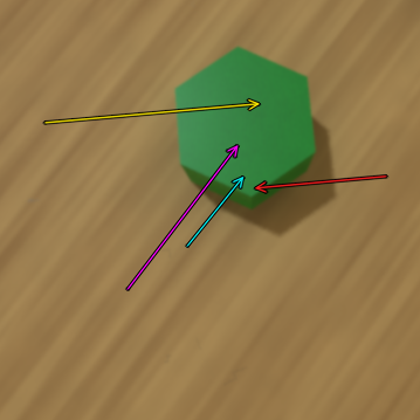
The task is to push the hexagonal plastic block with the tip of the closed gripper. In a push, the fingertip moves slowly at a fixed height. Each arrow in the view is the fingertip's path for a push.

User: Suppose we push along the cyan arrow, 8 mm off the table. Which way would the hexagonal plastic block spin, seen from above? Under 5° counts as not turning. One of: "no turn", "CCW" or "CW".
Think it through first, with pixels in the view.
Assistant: The push goes from (187, 245) to (242, 177).
In the view, it goes mostly up.
The center of mass is at (245, 132). Projected to the push's height, it's at (245, 137).
The push's line passes right of the center of mass.
Pushing up, right of the center of mass, turns it counterclockwise.
Answer: CCW
